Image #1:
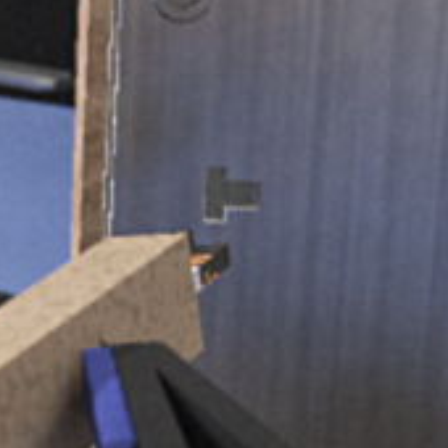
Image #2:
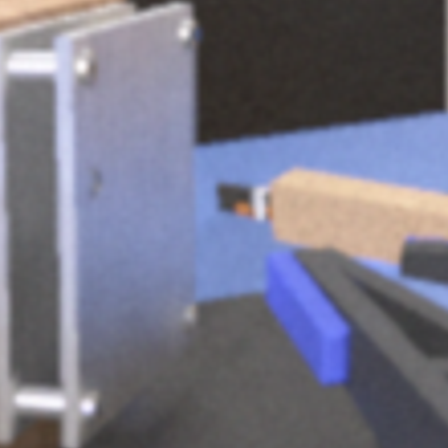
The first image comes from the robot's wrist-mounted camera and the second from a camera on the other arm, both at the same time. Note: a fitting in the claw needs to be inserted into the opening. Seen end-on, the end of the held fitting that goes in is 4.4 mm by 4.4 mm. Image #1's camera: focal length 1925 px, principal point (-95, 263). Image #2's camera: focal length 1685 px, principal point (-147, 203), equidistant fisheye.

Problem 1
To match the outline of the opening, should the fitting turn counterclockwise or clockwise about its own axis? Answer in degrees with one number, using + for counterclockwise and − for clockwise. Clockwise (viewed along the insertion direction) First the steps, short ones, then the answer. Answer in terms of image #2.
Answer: Across its tip, its midline runs from (223, 179) to (226, 206)
Matched to the opening, that would run from (225, 179) to (224, 206)
So it's rolled about 11° counterclockwise
Final answer: -11

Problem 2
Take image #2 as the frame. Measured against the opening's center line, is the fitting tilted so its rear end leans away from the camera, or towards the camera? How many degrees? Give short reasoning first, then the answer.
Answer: If it were straight, the fitting would be seen about 75° from end-on
It's seen about 52° from end-on
Its rear end leans 75 - 52 = 23° towards the camera, so its tip points away from the camera
Final answer: Towards, 23°

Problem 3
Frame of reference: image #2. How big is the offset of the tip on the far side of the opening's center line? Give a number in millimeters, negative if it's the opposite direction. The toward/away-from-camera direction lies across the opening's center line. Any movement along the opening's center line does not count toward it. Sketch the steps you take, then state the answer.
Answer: Image #2: tip at (225, 192), opening at (97, 181)
Image #1: tip at (205, 255), opening at (232, 195)
Let g be the gap along the axis, d the offset away from image #2's camera, and s the offset downward in image #2
s ≈ 0.9 mm
In image #2 it looks 20.0 mm out along the axis: 0.95 g + 0.32 d = 20.0
In image #1 it looks -4.1 mm across the axis (right is positive): 0.77 d - 0.64 s = -4.1
Solving: g = 22.6 mm, d = -4.6 mm
Final answer: -4.6

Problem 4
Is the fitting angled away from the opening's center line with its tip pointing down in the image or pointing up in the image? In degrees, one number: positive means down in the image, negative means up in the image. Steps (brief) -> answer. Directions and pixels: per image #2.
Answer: Tip at (225, 192)
30 mm back along its center line: (385, 223)
If it were straight, that would be at (415, 201)
The difference has a component of 22.1 px down in the image
At about 6.83 px/mm, that's 22.1 / 6.83 = 3.2 mm
Its rear end leans asin(3.2 / 30) = 6° that way, so its tip points up in the image
Final answer: -6
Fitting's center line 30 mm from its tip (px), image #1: (62, 363)
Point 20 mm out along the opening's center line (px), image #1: (258, 248)
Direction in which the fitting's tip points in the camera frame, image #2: [-0.62, -0.15, 0.77]
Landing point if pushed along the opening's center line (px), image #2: (87, 186)
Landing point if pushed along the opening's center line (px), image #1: (181, 193)
